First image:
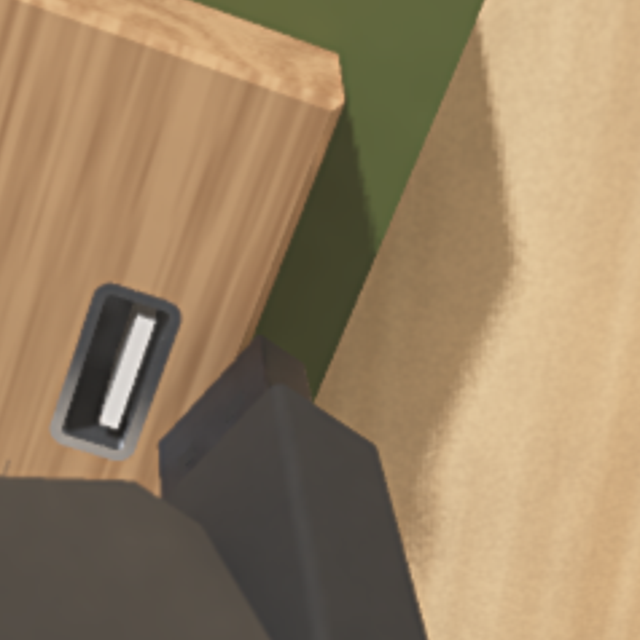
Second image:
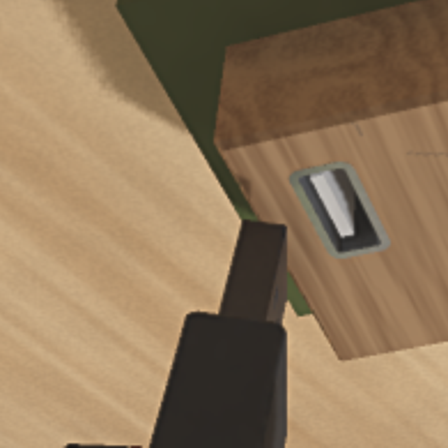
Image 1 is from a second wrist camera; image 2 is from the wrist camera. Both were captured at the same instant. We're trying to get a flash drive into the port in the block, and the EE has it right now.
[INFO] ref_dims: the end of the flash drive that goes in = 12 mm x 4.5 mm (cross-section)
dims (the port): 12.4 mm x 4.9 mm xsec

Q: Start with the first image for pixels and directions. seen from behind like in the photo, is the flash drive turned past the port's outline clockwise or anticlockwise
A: clockwise

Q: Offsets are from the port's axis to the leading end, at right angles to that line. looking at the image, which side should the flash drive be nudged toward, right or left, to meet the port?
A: left

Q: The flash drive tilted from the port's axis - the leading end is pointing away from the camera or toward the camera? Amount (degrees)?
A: 4 degrees toward

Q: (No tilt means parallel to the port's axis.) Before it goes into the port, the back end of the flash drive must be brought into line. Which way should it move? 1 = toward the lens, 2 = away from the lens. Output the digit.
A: 1

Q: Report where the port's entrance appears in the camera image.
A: [114, 374]

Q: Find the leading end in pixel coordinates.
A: [230, 403]

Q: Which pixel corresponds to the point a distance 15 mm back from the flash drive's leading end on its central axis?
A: [245, 528]

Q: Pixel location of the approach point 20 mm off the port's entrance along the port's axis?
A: [84, 518]

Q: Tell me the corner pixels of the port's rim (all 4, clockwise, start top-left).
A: [107, 292], [171, 313], [121, 451], [60, 432]

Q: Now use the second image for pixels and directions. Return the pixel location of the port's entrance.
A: [340, 211]

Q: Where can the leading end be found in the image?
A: [265, 259]

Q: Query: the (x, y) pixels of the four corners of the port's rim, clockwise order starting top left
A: [296, 177], [343, 166], [382, 244], [337, 253]

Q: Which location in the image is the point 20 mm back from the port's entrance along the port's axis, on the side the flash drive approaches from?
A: [335, 407]

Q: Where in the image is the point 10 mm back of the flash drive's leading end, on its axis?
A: [243, 351]

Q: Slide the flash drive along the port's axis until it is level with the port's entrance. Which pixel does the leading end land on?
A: [267, 238]

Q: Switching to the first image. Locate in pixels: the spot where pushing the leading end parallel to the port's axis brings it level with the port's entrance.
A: [230, 389]
